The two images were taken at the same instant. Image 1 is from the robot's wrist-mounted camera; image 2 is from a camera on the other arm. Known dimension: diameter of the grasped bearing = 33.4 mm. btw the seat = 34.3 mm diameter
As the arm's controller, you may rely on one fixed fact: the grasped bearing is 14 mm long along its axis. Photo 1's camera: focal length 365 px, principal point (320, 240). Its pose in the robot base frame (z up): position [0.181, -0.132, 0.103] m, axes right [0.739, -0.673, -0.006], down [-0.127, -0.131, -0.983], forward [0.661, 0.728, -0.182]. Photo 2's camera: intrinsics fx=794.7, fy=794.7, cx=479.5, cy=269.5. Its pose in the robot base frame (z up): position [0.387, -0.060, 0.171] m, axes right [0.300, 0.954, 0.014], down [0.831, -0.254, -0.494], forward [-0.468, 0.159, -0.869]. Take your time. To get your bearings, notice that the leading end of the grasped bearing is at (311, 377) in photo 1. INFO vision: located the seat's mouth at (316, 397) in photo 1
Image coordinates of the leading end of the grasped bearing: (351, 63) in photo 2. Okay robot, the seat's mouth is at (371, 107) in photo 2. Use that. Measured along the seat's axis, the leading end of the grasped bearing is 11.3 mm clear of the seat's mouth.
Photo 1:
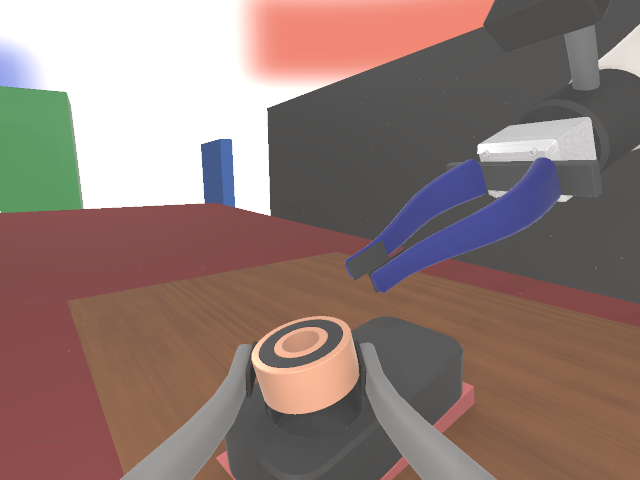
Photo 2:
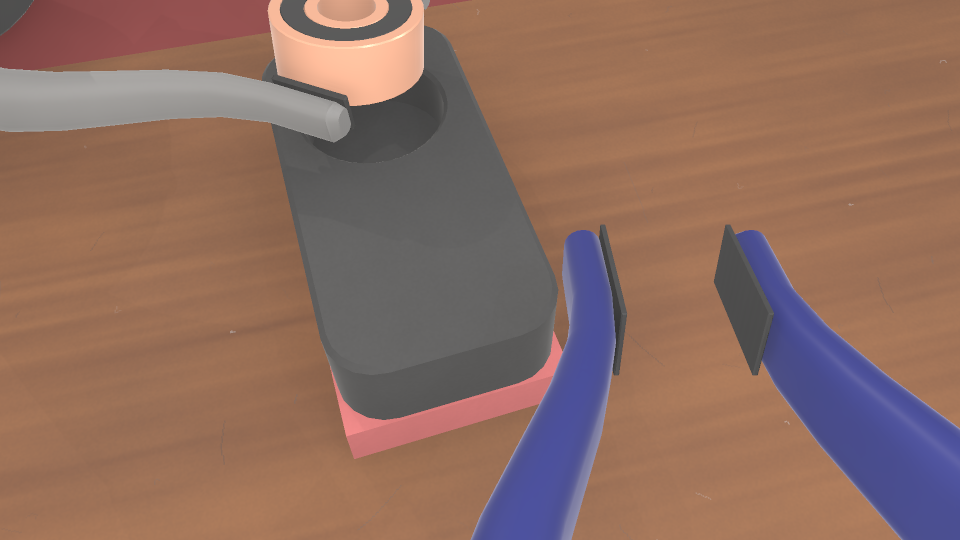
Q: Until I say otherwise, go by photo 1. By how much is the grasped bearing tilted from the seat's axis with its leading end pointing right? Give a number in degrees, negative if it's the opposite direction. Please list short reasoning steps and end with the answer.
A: Leading end at (311, 377)
10 mm back along its center line: (303, 351)
If it were straight, that would be at (308, 351)
The difference has a component of 4.9 px left
At about 3.03 px/mm, that's 4.9 / 3.03 = 1.6 mm
Its tail end leans asin(1.6 / 10) = 9° that way, so its leading end points right
Answer: +9
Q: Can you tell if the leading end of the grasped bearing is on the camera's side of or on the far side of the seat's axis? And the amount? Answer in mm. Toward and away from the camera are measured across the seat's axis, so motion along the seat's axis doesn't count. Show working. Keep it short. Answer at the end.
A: Photo 1: leading end at (311, 377), seat at (316, 397)
Photo 2: leading end at (351, 63), seat at (371, 107)
Let g be the gap along the axis, d the offset away from photo 1's camera, and s the offset to the right in photo 1
s ≈ -1.1 mm
In photo 1 it looks 6.4 mm out along the axis: 0.79 g + 0.61 d = 6.4
In photo 2 it looks 10.4 mm out along the axis: 0.73 g - 0.36 d - 0.58 s = 10.4
Solving: g = 11.3 mm, d = -4.2 mm
Answer: camera's side, 4.2 mm
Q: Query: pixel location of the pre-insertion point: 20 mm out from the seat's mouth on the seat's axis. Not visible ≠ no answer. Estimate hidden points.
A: (311, 347)
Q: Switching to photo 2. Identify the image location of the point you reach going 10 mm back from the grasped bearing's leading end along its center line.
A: (347, 23)
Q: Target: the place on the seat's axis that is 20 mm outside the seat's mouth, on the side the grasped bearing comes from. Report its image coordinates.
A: (360, 39)
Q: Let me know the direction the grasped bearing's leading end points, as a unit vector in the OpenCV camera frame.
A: [-0.05, 0.69, 0.73]
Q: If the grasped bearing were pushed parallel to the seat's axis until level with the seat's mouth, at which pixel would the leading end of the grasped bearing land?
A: (358, 100)
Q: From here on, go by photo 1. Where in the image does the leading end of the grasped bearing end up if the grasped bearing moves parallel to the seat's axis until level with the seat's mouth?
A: (313, 406)
